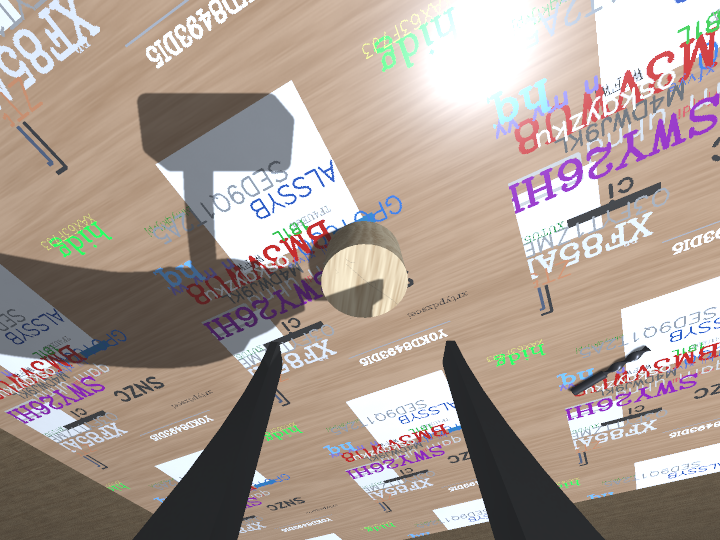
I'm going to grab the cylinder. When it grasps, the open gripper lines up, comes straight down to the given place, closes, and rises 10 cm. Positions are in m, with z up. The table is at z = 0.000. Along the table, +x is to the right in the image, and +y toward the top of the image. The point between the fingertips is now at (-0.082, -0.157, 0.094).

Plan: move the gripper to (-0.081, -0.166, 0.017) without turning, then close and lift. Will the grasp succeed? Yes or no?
Yes

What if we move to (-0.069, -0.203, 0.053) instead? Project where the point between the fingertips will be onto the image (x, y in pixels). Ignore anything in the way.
(384, 358)

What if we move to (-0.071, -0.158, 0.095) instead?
(390, 357)
